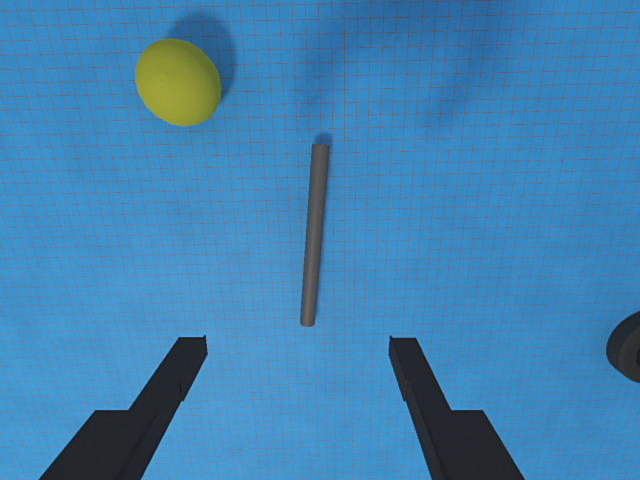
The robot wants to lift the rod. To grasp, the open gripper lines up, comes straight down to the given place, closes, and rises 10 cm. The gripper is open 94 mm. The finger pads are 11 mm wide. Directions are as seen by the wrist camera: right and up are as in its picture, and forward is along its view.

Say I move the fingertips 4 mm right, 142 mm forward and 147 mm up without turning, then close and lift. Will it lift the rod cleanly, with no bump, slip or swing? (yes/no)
yes

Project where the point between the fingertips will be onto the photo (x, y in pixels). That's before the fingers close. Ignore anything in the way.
(312, 141)

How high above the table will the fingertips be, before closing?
4 mm

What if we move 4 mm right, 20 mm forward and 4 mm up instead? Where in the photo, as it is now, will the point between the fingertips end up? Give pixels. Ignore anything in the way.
(307, 327)

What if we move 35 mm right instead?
(366, 344)
